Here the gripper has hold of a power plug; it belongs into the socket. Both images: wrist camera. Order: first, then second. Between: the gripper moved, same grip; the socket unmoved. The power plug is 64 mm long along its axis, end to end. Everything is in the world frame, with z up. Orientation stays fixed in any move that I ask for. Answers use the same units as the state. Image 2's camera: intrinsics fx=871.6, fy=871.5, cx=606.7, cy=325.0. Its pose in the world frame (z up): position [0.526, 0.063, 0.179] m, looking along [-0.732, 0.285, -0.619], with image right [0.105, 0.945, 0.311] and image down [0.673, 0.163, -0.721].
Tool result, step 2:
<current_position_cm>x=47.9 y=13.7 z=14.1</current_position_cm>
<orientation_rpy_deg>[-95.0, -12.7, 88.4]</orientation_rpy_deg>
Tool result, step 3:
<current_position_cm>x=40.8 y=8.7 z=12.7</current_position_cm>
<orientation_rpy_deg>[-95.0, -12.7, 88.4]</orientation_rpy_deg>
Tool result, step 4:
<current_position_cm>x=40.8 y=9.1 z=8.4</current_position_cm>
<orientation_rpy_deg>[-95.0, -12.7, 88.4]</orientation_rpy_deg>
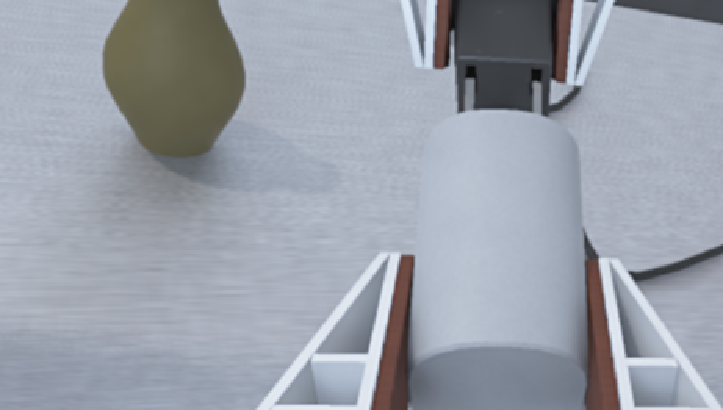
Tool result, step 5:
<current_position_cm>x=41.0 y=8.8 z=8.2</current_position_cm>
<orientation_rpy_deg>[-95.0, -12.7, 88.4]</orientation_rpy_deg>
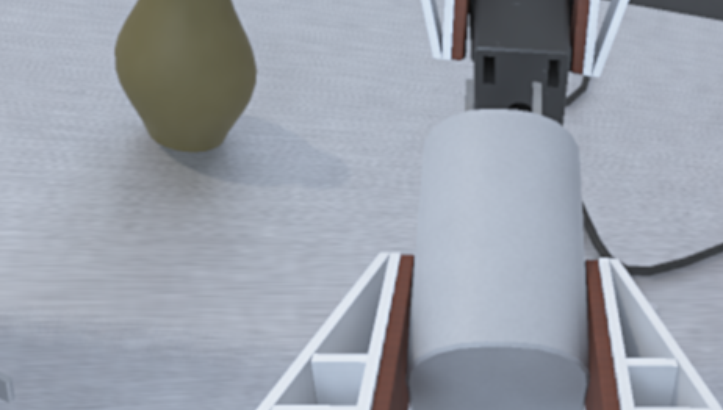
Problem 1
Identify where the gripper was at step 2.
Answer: x=47.9 y=13.7 z=14.1
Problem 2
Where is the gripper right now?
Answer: x=41.0 y=8.8 z=8.2
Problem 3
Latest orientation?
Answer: [-95.0, -12.7, 88.4]
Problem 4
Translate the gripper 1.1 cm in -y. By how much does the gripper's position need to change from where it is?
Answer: x=0.0 y=-1.1 z=0.0
